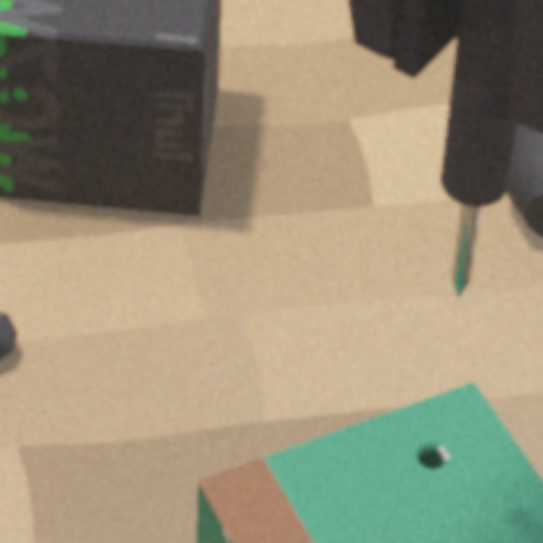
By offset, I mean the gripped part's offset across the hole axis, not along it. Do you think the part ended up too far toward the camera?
Yes

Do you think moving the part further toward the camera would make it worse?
Yes

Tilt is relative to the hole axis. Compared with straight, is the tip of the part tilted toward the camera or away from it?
The tip is tilted 3° away from the camera.
